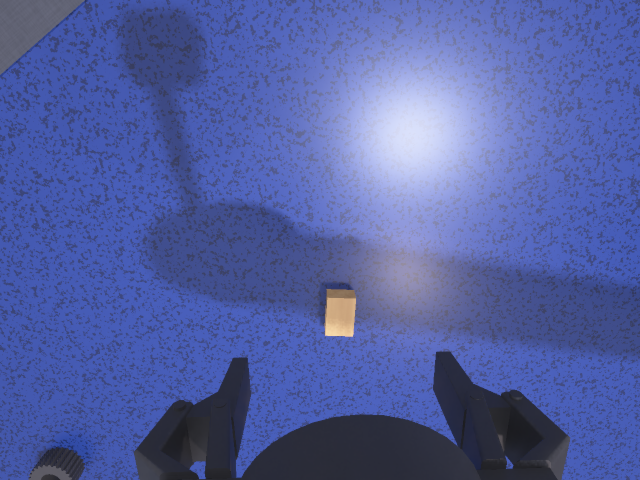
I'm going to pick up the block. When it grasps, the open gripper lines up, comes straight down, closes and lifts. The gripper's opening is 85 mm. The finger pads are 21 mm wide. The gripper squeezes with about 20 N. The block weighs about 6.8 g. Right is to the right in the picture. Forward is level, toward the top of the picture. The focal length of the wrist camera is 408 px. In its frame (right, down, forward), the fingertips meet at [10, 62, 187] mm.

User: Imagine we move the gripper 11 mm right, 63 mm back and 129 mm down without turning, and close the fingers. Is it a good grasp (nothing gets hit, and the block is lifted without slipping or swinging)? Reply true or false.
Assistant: true
